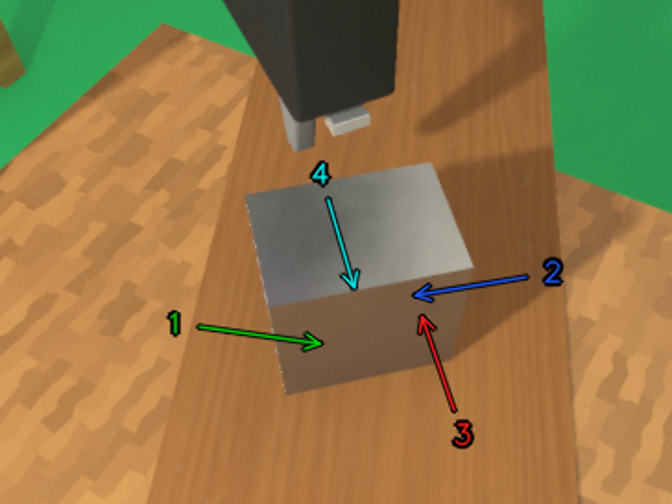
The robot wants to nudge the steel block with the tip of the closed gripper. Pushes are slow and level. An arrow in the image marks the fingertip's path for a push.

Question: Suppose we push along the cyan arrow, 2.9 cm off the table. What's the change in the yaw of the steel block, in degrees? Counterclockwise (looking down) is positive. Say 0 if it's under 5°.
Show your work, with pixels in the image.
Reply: The push goes from [328, 199] to [354, 287].
In the image, it goes mostly down.
The center of mass is at [355, 283]. Projected to the push's height, it's at [355, 296].
The push's line passes through the center of mass.
Pushing down, through the center of mass, slides it with almost no turn.
Answer: 0
